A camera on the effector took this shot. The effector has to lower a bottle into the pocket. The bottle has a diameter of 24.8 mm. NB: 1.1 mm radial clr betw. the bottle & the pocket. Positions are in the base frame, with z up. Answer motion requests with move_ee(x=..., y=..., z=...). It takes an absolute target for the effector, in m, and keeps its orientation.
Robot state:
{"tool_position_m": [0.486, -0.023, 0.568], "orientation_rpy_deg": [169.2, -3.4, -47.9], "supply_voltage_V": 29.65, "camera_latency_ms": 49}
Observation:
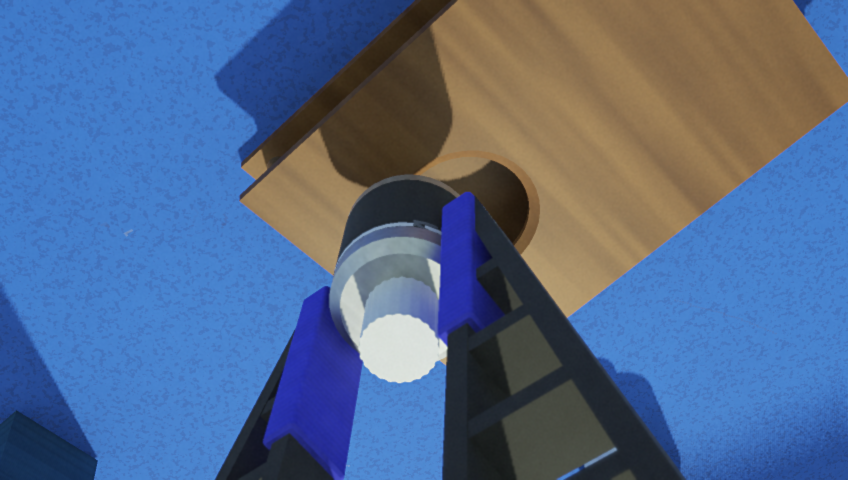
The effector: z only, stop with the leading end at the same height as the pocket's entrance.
move_ee(x=0.486, y=-0.023, z=0.557)
